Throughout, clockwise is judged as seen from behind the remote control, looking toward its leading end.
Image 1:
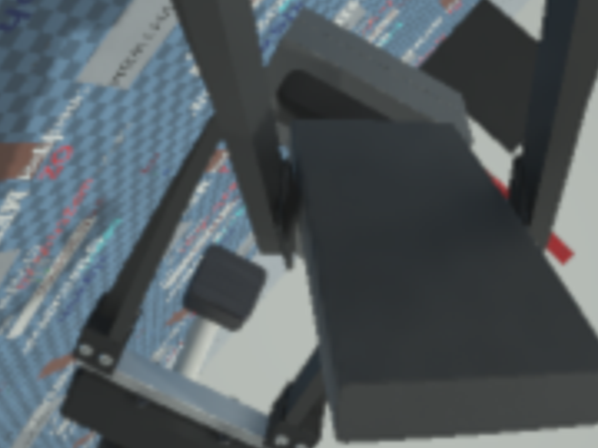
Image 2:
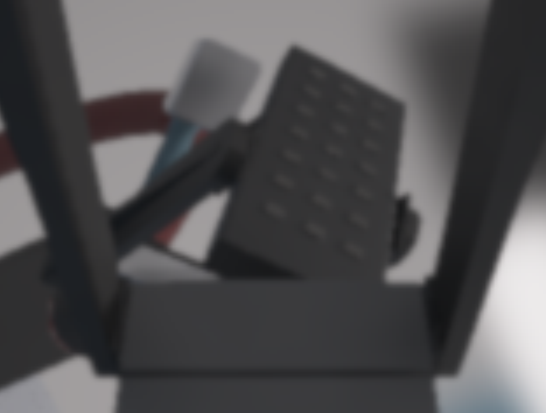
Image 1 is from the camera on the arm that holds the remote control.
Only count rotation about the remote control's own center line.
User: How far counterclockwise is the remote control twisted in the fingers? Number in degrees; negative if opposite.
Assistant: -7
